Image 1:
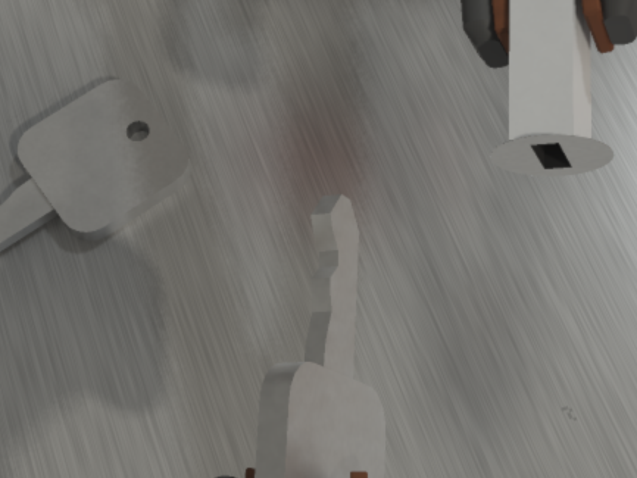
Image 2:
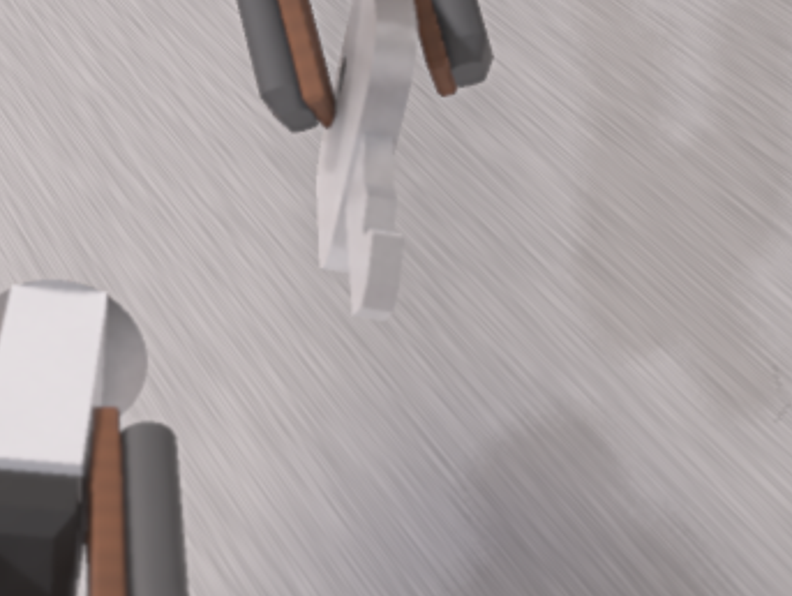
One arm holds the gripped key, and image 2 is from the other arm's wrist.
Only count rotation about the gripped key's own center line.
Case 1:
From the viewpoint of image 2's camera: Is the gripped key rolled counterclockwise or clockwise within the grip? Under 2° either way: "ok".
clockwise
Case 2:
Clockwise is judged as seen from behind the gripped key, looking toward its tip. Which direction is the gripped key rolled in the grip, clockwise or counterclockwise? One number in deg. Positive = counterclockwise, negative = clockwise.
27.5
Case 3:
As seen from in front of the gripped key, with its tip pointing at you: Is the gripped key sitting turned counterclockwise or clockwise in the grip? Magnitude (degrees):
clockwise, 27.5°
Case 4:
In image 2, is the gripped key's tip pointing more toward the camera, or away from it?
toward
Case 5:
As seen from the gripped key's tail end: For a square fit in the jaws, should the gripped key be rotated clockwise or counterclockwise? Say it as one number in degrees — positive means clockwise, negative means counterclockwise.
27.5
